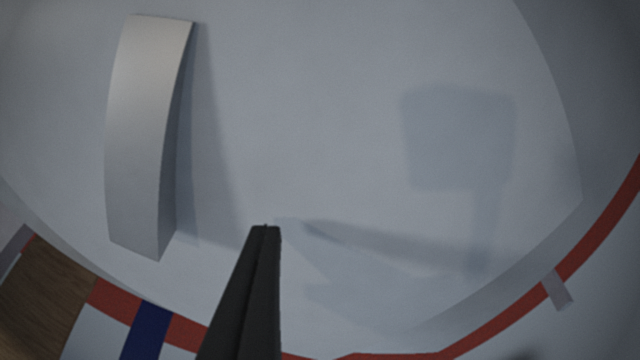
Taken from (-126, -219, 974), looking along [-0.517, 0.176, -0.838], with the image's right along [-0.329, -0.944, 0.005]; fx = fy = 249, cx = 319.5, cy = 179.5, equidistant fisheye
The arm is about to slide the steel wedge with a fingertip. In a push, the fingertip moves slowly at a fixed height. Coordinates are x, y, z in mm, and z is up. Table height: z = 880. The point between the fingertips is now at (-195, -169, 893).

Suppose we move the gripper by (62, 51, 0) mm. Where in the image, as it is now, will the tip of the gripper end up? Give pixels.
(120, 157)

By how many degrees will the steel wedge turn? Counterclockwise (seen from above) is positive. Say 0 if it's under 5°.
32

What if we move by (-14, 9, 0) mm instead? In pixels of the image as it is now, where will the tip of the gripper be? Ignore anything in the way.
(264, 253)

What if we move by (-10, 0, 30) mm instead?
(268, 298)
